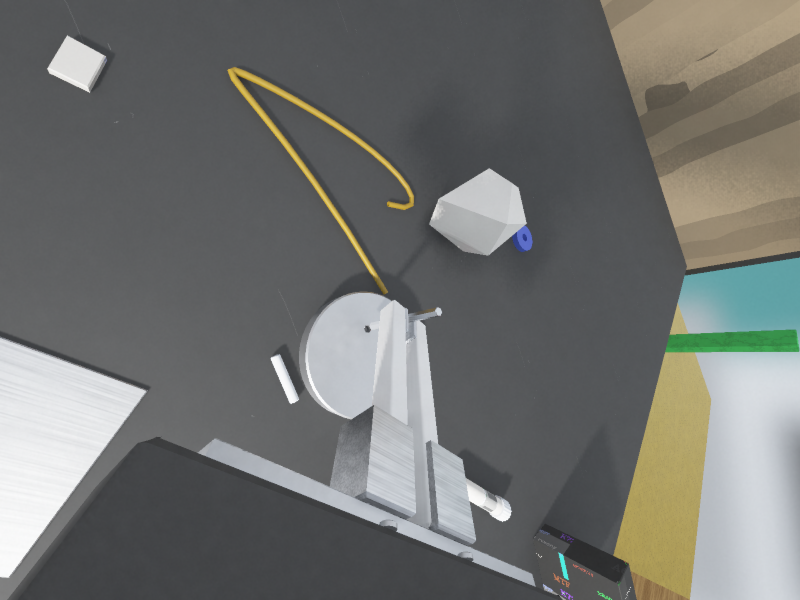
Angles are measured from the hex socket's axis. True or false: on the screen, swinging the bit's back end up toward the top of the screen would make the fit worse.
True
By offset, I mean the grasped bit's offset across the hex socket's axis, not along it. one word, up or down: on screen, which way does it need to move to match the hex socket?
down
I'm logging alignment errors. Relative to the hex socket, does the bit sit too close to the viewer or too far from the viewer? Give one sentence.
It sits too close to the viewer.
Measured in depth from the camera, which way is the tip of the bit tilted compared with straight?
Toward the camera
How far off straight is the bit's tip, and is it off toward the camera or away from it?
2°, toward the camera
